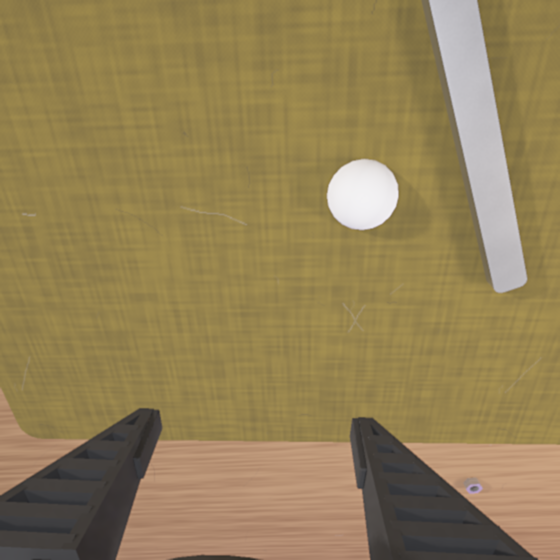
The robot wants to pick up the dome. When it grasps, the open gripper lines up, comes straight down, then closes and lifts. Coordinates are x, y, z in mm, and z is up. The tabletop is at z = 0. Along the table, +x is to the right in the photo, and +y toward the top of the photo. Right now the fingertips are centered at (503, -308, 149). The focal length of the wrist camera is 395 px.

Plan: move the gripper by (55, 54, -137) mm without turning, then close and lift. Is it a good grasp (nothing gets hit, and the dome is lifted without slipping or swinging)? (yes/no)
no
